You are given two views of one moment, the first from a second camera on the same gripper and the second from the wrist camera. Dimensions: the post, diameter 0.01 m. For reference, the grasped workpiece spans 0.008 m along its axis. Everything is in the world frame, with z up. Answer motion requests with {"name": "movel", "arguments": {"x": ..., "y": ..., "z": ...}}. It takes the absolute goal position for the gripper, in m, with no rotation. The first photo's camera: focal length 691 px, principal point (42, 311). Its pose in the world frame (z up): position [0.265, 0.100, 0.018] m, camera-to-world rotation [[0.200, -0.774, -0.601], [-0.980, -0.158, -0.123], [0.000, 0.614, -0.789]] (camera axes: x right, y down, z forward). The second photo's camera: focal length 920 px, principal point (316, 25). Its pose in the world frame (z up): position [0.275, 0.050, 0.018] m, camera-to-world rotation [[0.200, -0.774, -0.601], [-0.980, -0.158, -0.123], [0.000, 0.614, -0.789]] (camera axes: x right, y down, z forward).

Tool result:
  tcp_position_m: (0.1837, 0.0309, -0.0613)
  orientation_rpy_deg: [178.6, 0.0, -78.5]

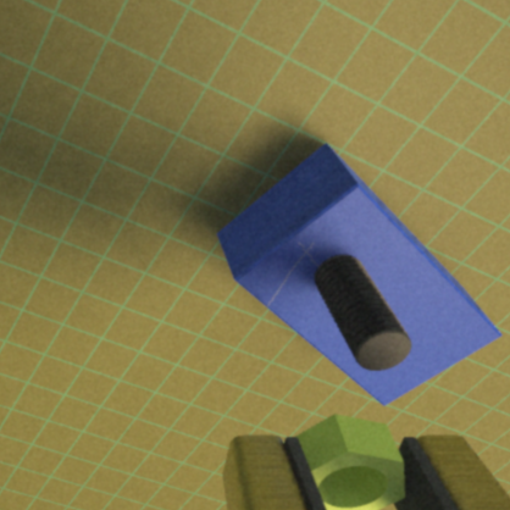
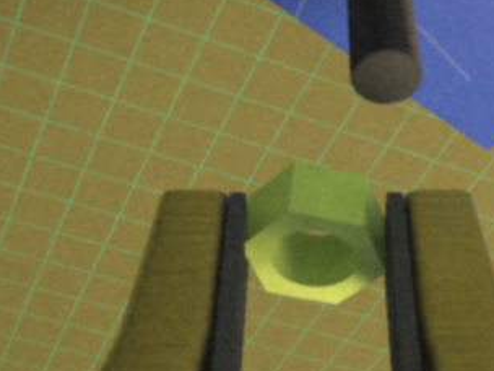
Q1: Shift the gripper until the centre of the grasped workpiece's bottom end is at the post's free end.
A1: {"name": "movel", "arguments": {"x": 0.1970, "y": 0.0242, "z": -0.0735}}
